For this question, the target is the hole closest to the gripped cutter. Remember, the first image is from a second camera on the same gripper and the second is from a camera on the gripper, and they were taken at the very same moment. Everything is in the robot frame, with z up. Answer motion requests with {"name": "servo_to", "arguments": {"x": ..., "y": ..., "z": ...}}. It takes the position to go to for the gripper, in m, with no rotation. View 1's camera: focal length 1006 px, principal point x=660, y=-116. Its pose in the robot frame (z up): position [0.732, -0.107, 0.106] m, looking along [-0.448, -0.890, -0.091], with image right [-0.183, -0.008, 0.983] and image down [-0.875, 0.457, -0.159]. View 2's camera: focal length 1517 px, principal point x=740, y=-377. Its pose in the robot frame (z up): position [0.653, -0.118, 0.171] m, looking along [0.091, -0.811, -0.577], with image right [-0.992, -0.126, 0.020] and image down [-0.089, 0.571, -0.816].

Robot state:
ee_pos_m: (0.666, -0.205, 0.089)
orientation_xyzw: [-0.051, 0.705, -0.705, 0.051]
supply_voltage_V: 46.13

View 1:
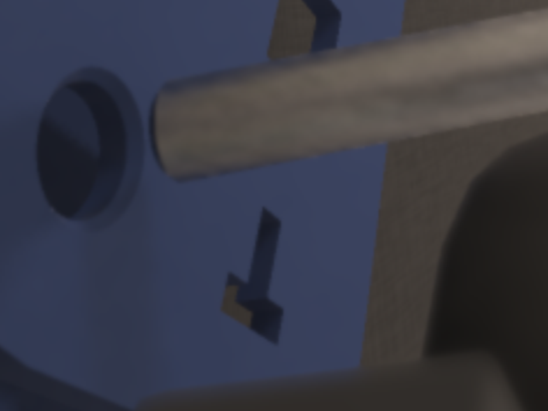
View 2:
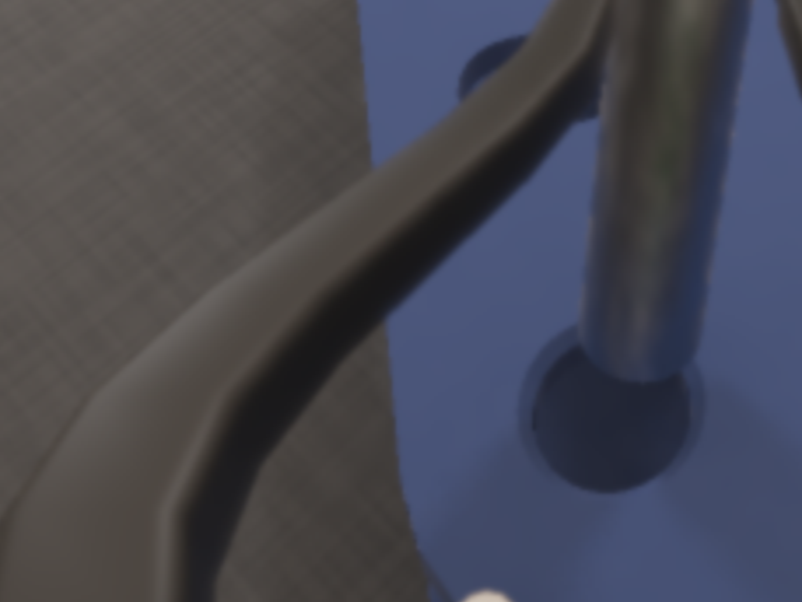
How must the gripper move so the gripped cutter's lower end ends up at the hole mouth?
{"name": "servo_to", "arguments": {"x": 0.668, "y": -0.202, "z": 0.083}}

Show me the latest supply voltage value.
46.13 V

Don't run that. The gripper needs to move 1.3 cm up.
{"name": "servo_to", "arguments": {"x": 0.666, "y": -0.205, "z": 0.102}}
